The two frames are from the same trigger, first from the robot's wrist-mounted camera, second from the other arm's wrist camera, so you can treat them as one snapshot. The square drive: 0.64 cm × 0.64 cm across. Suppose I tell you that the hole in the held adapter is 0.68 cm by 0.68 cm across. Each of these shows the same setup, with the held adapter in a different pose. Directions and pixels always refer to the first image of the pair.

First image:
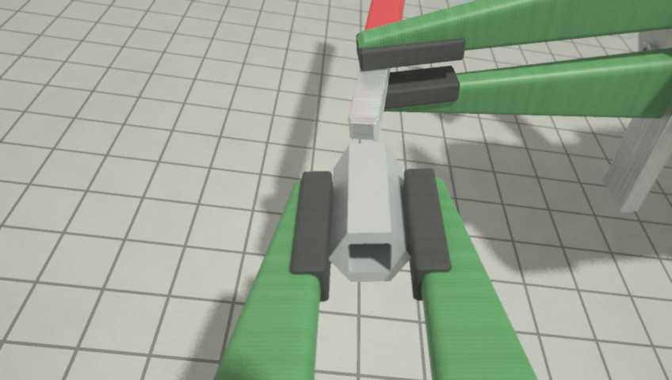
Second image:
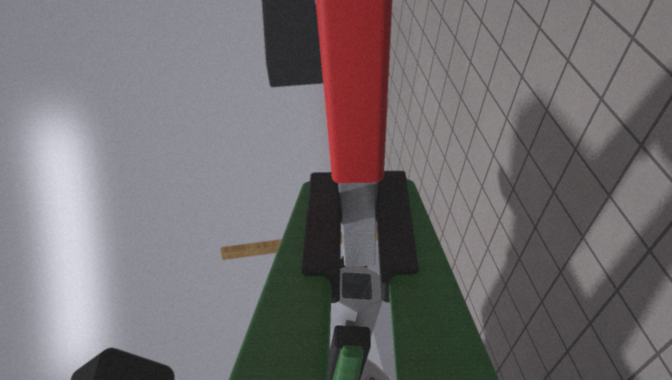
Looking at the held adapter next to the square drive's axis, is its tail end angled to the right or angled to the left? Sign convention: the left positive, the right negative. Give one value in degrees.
-6.8
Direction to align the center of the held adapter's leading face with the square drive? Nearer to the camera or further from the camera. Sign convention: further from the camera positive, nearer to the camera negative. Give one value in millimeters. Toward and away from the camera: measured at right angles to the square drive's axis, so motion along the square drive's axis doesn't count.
+1
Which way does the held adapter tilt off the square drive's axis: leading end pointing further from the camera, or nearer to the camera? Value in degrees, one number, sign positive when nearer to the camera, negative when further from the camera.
-9.8
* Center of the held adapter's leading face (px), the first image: (367, 166)

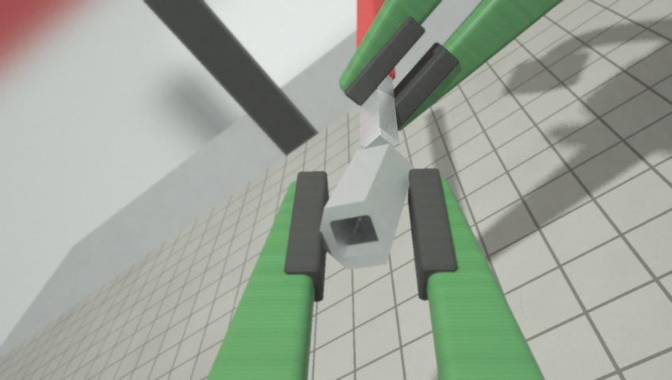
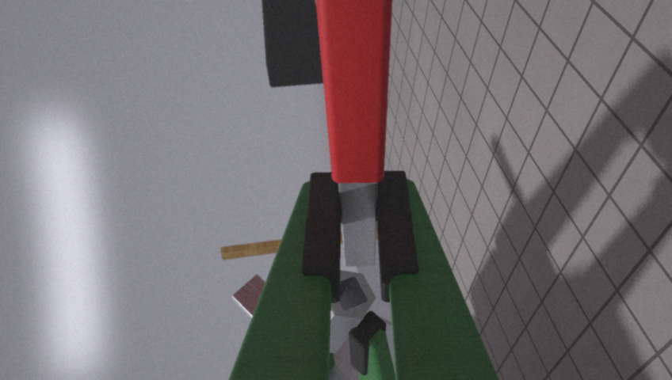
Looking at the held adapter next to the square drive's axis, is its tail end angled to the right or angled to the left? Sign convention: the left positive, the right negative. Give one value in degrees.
+11.3
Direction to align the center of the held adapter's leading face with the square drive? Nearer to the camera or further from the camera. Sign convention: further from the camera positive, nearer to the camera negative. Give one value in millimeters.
+4
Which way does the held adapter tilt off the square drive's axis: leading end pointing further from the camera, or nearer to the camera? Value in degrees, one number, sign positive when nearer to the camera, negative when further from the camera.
-14.4
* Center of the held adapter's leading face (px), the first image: (381, 173)

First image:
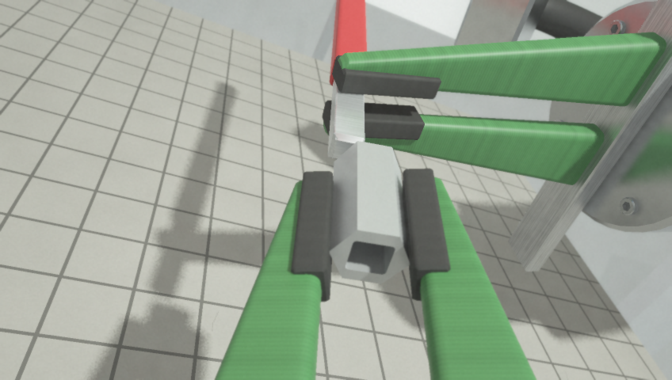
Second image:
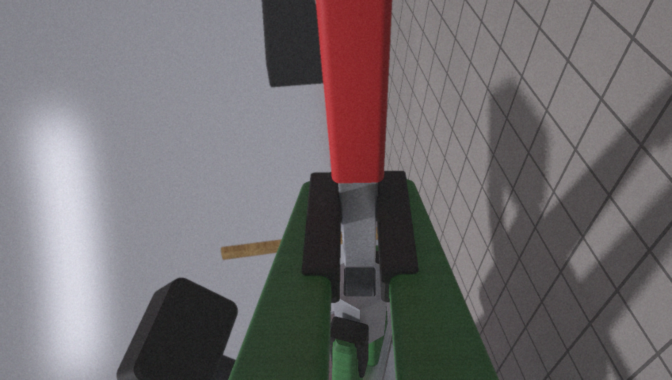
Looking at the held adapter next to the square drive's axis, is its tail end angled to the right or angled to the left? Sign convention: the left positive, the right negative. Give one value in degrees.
0.0
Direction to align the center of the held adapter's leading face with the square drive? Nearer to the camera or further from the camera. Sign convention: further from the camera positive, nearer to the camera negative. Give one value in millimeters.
-1
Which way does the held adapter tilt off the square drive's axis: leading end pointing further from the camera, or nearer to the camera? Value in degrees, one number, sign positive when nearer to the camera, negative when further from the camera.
0.0
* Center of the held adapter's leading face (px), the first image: (367, 166)

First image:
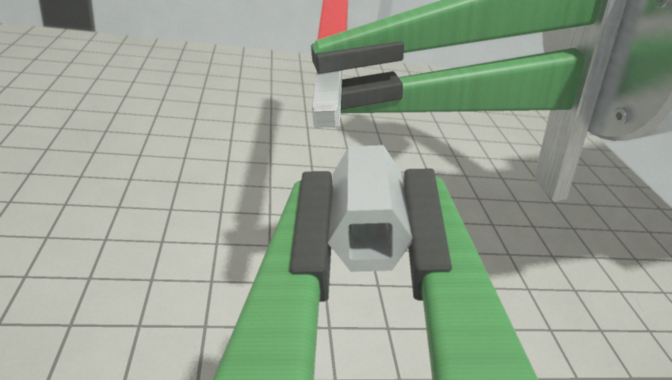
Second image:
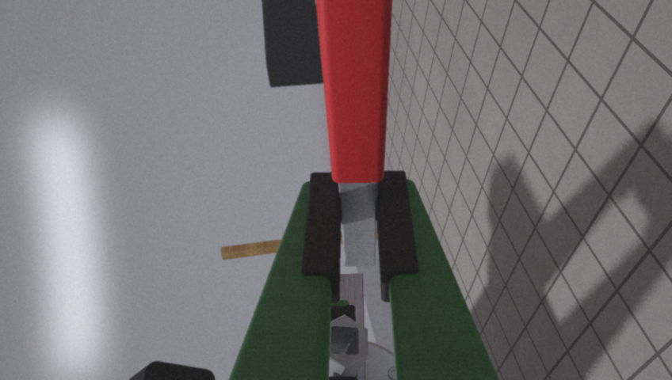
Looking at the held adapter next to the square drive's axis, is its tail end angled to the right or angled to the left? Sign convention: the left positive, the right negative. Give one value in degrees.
-0.1
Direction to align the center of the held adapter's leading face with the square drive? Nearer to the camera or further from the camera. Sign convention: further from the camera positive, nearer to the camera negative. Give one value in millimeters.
+5
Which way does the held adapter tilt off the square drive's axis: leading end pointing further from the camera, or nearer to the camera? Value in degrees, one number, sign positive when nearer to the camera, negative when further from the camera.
-11.5
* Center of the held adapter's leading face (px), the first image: (366, 172)
